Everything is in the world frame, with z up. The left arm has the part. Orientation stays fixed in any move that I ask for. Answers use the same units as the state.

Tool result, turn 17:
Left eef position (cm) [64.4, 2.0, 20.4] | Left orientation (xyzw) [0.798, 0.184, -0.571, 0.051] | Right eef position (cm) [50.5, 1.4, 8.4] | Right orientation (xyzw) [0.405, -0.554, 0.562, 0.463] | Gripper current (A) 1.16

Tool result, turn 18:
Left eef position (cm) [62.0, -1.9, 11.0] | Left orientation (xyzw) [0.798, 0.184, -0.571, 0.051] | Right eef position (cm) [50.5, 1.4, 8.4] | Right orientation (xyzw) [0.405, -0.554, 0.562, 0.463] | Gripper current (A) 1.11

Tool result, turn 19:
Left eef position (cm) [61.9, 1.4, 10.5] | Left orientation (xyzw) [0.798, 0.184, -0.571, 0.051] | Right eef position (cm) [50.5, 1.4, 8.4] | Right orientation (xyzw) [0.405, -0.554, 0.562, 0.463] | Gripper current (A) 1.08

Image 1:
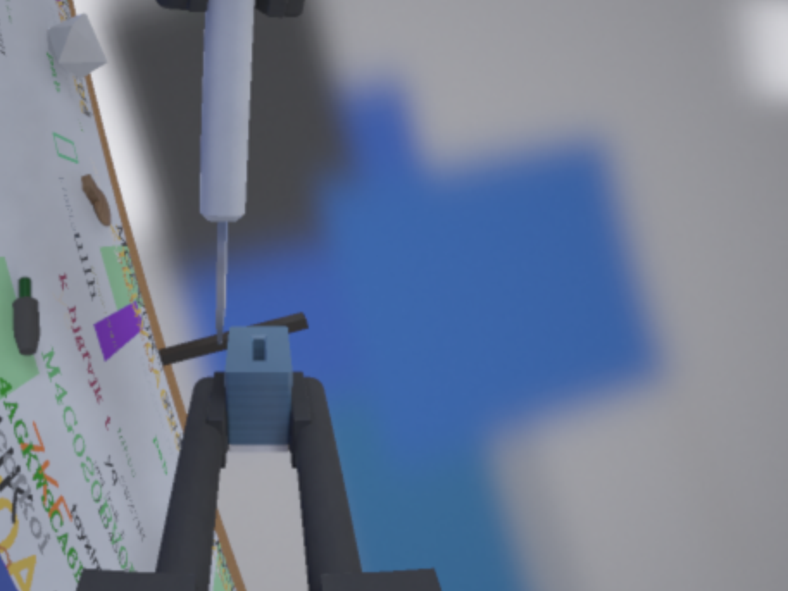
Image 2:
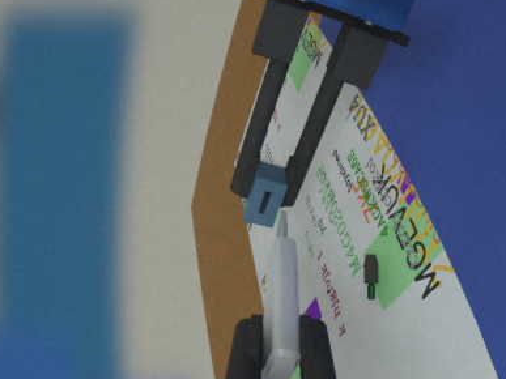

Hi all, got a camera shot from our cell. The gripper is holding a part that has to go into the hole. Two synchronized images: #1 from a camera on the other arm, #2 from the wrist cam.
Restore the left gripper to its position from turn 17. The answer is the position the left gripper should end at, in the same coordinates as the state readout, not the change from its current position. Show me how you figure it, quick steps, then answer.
Now at [61.9, 1.4, 10.5]
Move by [2.5, 0.6, 9.9]
x: 61.9 + 2.5 = 64.4
y: 1.4 + 0.6 = 2.0
z: 10.5 + 9.9 = 20.4
Answer: [64.4, 2.0, 20.4]
